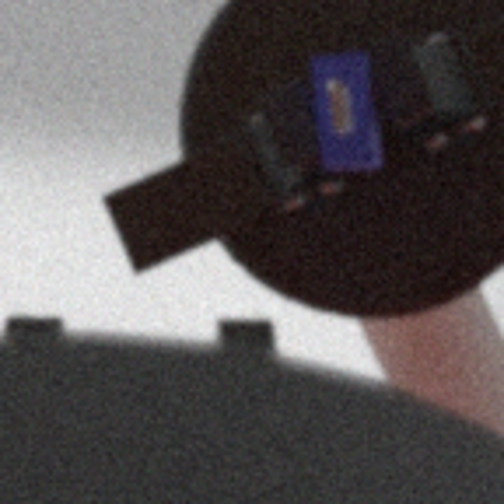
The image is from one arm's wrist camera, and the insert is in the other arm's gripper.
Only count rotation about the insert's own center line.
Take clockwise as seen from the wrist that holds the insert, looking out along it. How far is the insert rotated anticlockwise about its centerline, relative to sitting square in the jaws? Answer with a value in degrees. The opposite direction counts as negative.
17
